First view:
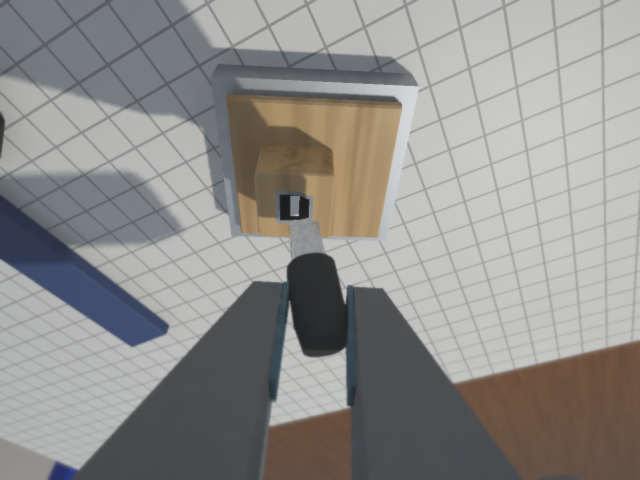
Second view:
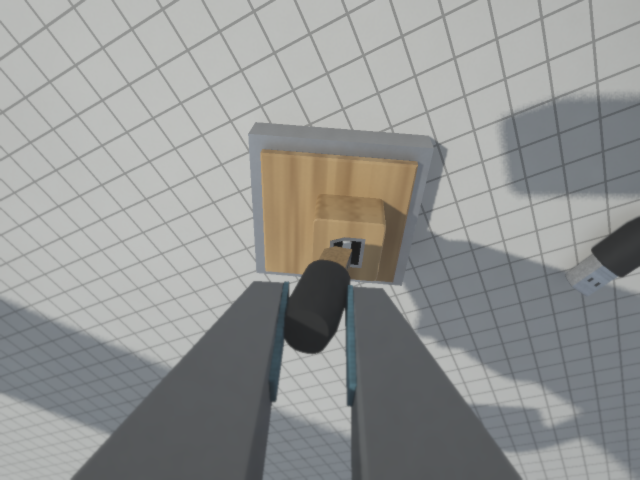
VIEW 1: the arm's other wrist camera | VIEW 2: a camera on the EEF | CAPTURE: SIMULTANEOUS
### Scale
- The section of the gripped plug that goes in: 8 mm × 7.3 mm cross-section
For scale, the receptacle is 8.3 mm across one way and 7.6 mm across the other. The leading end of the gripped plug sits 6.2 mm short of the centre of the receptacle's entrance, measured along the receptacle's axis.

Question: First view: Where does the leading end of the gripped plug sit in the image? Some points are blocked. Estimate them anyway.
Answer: (303, 229)

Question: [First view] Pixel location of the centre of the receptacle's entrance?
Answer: (294, 208)

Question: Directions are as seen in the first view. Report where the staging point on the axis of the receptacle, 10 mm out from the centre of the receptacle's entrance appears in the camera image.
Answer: (292, 232)

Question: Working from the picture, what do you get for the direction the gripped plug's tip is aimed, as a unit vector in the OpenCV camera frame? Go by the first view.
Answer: [-0.17, -0.77, 0.61]

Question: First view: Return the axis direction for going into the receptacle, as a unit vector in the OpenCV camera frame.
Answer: [-0.01, -0.65, 0.76]

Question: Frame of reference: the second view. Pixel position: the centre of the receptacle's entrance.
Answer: (346, 252)

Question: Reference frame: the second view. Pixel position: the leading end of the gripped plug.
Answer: (337, 259)

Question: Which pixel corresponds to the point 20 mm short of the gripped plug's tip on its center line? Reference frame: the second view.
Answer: (319, 301)

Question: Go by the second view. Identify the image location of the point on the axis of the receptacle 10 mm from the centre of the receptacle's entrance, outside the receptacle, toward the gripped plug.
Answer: (345, 275)

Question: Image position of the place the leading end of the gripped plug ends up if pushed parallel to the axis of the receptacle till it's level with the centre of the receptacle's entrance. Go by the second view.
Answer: (338, 246)

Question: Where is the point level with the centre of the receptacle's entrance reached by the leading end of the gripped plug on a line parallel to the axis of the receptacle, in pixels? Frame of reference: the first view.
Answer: (303, 214)

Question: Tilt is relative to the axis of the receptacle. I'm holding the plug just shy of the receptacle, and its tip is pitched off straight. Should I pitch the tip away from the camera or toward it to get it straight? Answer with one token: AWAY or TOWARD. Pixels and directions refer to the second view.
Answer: TOWARD

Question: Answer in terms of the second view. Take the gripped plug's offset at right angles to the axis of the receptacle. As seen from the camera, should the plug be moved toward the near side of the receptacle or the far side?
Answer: far

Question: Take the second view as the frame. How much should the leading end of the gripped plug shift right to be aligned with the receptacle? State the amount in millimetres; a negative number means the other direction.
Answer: 2

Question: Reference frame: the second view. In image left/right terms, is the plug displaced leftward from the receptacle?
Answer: Yes

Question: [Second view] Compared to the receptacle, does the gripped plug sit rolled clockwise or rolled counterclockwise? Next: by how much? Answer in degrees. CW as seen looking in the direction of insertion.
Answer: 0°

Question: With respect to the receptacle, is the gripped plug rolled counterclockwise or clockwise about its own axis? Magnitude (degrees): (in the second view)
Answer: 0°

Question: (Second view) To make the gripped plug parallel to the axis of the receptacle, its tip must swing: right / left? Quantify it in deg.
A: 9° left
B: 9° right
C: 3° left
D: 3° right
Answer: A

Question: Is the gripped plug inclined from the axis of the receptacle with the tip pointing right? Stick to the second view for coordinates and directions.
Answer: Yes

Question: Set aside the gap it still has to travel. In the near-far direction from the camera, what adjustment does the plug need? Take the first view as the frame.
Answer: Move it nearer the camera.

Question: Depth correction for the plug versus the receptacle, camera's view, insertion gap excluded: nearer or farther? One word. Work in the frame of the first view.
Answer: nearer
